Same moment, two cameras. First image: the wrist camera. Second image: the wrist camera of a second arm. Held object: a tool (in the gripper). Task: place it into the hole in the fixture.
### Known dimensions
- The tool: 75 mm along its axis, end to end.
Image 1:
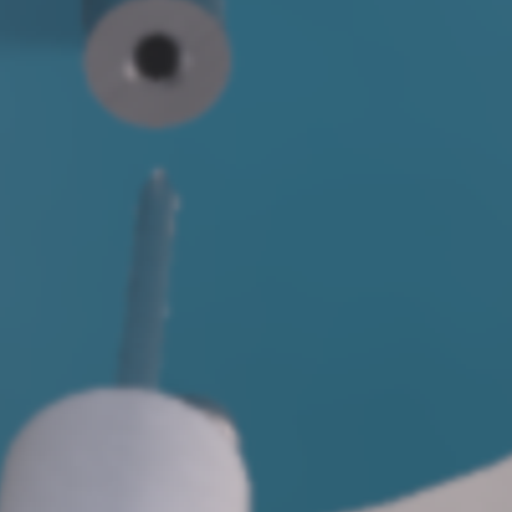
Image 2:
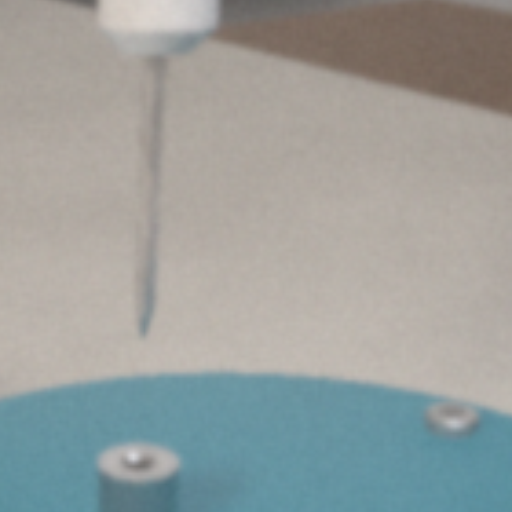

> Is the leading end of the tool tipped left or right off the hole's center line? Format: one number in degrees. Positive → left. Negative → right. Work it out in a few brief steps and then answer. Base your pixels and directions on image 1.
Leading end at (160, 170)
20 mm back along its center line: (135, 394)
If it were straight, that would be at (179, 385)
The difference has a component of 44.8 px left
At about 23.2 px/mm, that's 44.8 / 23.2 = 1.9 mm
Its tail end leans asin(1.9 / 20) = 5° that way, so its leading end points right
So: -5

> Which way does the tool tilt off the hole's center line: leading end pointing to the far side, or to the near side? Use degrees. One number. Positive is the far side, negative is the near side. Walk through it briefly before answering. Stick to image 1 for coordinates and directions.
Leading end at (160, 170)
20 mm back along its center line: (135, 394)
If it were straight, that would be at (179, 385)
The difference has a component of 6.1 px to the far side
At about 19.89 px/mm, that's 6.1 / 19.89 = 0.3 mm
Its tail end leans asin(0.3 / 20) = 1° that way, so its leading end points to the near side
So: -1
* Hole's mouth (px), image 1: (157, 61)
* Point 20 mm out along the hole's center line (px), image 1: (174, 242)
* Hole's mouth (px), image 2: (138, 462)
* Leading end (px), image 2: (143, 338)
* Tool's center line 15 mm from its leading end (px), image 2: (150, 174)
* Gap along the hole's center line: 12.7 mm
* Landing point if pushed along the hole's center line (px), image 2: (140, 460)
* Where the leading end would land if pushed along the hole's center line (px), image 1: (150, 61)

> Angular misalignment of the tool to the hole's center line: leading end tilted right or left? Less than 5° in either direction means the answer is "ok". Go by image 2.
ok
